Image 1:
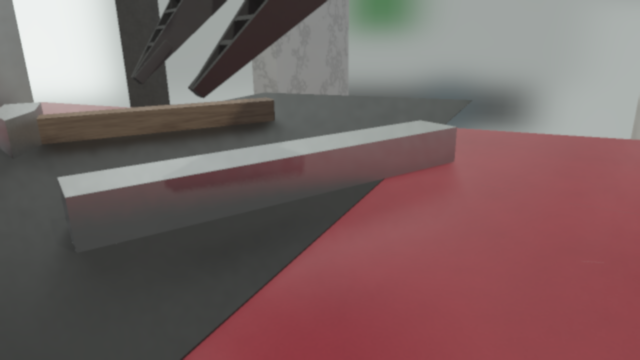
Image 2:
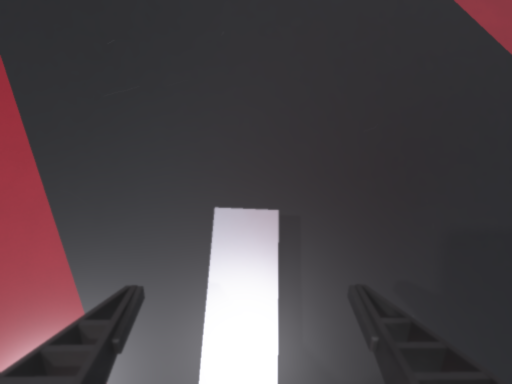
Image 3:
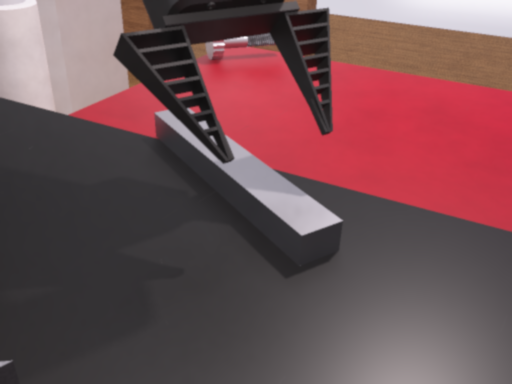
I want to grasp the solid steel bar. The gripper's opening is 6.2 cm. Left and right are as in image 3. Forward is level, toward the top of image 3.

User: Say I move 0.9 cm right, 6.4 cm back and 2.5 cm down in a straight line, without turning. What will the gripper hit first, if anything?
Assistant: Nothing
